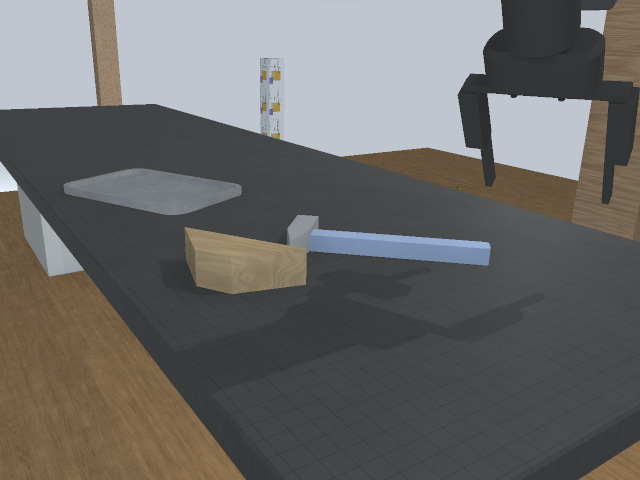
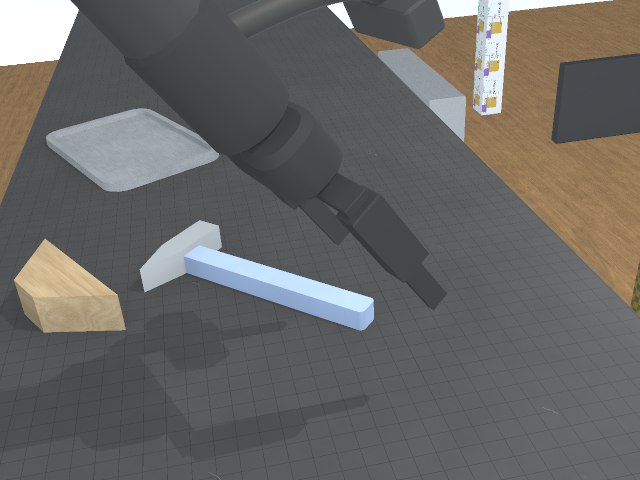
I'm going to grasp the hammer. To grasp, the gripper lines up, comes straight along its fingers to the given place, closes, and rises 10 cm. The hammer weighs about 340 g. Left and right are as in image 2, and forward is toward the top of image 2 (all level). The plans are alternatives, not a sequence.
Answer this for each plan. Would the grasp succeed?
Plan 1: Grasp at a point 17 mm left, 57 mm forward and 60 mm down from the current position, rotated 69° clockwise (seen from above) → No.
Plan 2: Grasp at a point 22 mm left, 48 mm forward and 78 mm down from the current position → No.
